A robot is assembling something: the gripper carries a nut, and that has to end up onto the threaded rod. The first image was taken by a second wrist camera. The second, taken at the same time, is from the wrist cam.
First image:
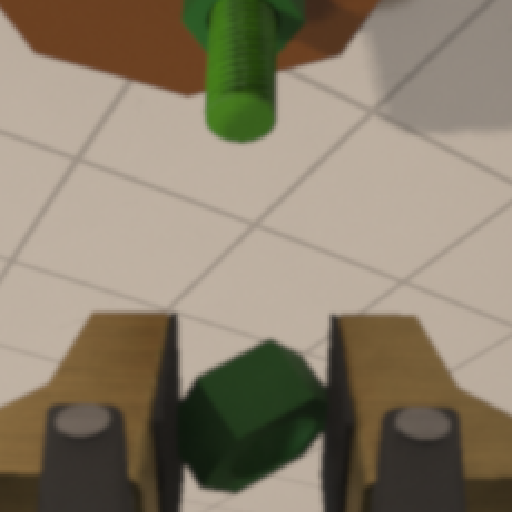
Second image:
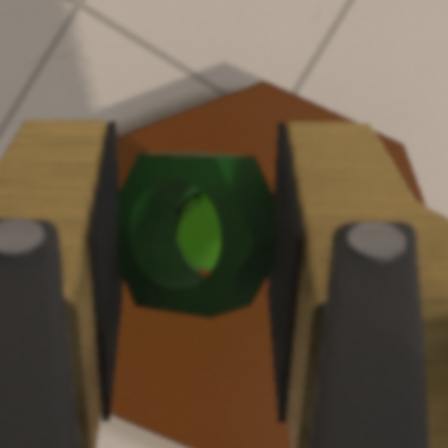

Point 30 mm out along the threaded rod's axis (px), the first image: (236, 313)
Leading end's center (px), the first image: (233, 390)
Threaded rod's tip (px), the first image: (240, 120)
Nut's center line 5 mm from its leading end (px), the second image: (192, 231)
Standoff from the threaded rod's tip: 37.3 mm
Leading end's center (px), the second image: (217, 228)
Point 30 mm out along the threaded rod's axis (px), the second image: (213, 263)
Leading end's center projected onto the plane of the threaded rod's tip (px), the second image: (211, 203)
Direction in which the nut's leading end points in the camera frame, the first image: [-0.52, -0.73, 0.43]
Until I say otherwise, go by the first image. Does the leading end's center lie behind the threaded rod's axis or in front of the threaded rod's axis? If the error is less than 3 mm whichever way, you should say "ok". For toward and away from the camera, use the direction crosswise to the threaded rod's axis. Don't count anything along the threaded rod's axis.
Behind
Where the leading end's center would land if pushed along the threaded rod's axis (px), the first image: (239, 145)
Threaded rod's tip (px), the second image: (209, 236)
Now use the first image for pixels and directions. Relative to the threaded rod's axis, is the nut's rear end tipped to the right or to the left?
Right
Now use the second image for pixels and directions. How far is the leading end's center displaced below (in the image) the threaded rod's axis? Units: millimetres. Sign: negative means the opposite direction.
-4.8
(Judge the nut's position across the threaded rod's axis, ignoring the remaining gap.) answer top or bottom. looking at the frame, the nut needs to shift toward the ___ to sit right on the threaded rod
bottom
